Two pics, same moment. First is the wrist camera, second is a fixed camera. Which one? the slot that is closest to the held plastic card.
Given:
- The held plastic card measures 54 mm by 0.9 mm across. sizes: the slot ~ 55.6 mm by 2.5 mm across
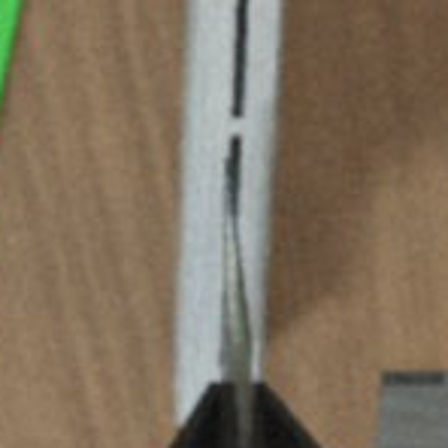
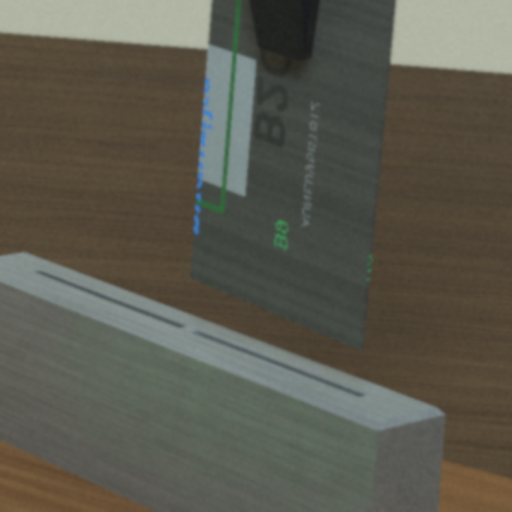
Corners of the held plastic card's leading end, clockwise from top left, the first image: [223, 162], [227, 162], [224, 381], [220, 381]
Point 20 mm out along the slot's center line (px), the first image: [237, 288]
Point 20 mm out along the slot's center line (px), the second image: [282, 273]
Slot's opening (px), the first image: [230, 256]
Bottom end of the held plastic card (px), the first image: [224, 276]
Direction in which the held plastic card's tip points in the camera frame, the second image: [-0.09, 0.97, 0.24]
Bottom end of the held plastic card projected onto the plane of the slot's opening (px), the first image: [220, 259]
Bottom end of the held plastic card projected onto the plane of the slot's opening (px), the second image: [270, 364]
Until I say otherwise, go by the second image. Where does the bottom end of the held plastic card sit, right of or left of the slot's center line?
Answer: Left
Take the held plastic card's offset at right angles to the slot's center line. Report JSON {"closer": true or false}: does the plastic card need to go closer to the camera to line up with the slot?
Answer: {"closer": false}
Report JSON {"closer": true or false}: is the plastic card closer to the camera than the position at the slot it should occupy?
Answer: {"closer": true}
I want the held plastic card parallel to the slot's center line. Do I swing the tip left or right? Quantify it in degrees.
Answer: Right, 1°
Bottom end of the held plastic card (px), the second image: [274, 313]
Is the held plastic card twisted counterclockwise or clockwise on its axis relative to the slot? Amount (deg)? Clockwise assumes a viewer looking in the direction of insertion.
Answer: Counterclockwise, 2°
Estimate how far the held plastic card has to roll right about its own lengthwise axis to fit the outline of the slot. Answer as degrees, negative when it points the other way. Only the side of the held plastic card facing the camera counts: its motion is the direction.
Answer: -2
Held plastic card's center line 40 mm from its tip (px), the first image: [231, 365]
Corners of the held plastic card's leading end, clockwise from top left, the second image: [194, 280], [197, 279], [358, 348], [355, 349]
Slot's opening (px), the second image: [276, 362]
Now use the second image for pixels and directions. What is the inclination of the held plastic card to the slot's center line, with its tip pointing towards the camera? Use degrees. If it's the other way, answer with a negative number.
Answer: -3
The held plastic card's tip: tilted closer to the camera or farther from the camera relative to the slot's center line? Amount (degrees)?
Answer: Farther, 3°
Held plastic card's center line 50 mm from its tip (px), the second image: [293, 91]
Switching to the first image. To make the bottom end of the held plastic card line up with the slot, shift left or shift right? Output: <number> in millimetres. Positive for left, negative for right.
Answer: -2
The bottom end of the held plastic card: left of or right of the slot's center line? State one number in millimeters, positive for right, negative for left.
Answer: -2
